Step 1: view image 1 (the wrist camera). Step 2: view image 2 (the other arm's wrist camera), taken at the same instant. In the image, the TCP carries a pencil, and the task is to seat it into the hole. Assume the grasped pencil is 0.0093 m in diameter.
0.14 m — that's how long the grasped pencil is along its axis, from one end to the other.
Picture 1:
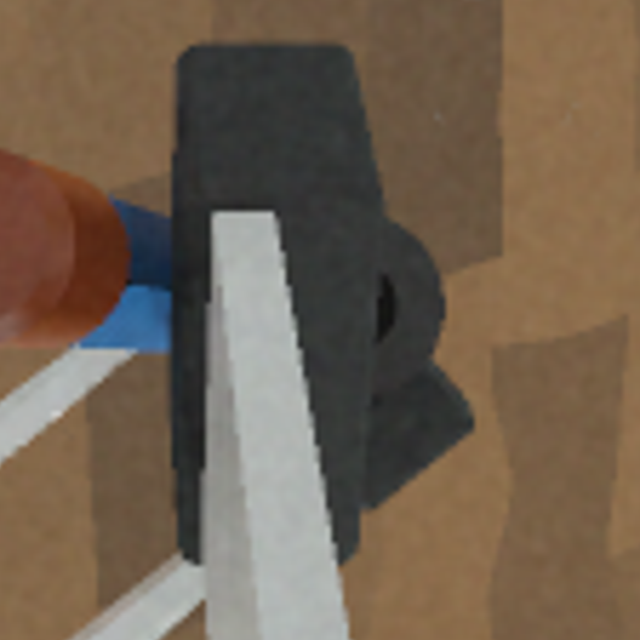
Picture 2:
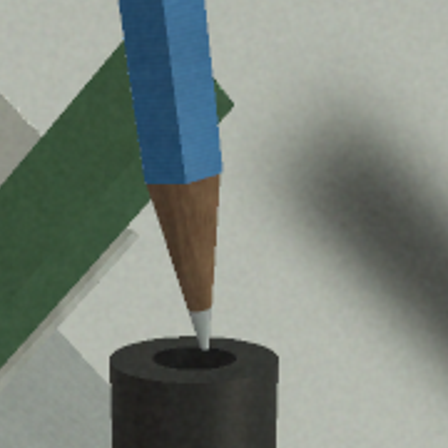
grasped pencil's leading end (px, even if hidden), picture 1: (350, 320)
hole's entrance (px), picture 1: (349, 305)
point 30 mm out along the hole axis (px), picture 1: (366, 299)
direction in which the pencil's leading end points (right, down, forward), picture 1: [0.26, 0.09, 0.96]
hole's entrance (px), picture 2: (194, 358)
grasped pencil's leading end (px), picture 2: (204, 348)
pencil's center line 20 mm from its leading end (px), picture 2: (182, 170)
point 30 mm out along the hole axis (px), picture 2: (194, 76)
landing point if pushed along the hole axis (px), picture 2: (204, 360)
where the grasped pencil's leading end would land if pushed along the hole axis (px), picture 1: (349, 320)

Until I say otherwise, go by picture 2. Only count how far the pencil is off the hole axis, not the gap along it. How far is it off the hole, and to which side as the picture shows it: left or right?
1 mm to the right

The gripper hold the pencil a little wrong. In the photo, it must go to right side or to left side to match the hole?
Left side

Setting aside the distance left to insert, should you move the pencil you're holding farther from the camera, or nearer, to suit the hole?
Farther

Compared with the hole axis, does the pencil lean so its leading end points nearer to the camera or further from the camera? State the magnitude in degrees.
7 degrees further

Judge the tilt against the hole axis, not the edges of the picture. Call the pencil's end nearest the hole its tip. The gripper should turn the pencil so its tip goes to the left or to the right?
So the tip goes to the left.

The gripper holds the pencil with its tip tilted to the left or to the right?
The tip is tilted to the right.
